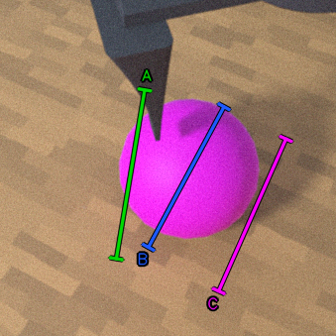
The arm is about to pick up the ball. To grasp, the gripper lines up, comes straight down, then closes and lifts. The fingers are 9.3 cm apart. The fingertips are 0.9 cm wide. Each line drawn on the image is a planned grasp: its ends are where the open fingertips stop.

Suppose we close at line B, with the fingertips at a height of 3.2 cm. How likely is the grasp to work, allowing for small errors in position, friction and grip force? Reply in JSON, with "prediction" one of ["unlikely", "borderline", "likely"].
{"prediction": "likely"}
